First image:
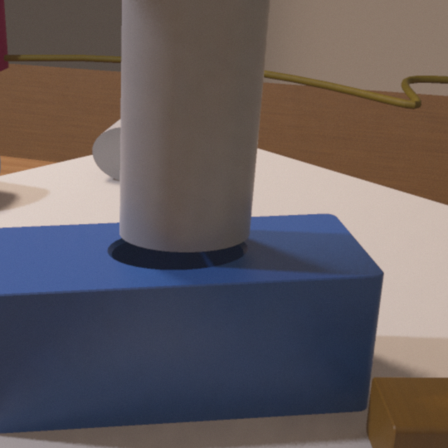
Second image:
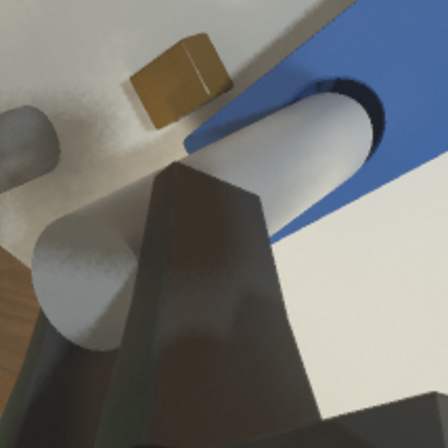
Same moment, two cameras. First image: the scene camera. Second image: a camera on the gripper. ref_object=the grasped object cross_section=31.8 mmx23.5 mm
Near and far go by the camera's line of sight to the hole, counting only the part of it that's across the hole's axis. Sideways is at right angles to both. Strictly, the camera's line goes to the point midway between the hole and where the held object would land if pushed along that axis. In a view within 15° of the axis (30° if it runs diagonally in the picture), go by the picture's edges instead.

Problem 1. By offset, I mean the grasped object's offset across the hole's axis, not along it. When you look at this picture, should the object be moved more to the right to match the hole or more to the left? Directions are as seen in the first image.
left

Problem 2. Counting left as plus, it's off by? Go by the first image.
-2 mm

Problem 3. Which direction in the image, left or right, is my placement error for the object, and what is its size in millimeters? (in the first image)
Right, 2 mm

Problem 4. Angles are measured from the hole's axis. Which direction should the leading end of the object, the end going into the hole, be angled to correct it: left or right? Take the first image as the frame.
right

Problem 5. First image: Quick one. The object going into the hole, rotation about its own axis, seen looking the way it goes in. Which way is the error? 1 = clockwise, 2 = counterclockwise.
2

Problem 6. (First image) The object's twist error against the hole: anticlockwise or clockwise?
The twist error is anticlockwise.

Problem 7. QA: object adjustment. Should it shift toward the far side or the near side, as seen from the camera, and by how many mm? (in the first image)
Near side, 2 mm
